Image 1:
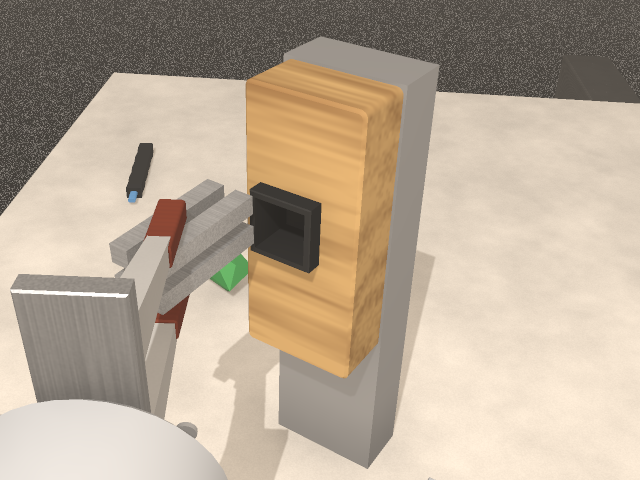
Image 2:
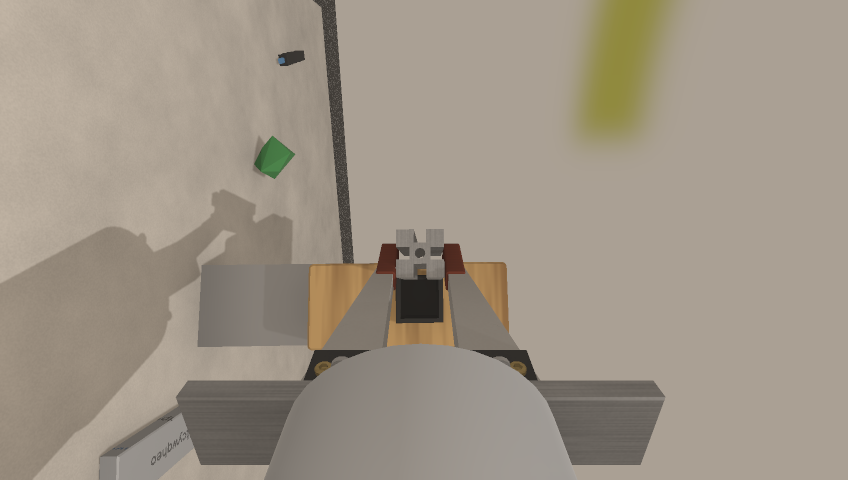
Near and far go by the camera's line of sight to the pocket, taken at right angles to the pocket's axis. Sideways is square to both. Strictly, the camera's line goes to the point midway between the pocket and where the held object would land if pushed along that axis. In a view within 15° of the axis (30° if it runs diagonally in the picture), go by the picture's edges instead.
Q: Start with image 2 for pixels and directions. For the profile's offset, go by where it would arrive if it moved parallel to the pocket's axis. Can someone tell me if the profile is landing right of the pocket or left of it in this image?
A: It's landing right of it.
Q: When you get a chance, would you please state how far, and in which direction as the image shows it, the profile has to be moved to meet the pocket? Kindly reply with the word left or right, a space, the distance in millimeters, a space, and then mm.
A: left 1.5 mm
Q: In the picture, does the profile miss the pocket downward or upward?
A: It misses upward in the picture.
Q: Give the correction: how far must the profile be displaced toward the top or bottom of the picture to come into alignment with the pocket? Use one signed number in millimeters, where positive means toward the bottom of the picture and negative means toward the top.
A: +20.3 mm
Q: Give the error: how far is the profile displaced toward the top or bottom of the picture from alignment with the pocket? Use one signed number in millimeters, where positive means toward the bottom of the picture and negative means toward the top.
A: -20.3 mm
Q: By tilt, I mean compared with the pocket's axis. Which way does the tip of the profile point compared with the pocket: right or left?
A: Right
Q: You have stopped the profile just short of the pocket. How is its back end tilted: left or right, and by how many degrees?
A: Left, 3°
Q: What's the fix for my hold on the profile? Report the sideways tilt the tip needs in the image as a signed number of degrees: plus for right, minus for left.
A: -3°
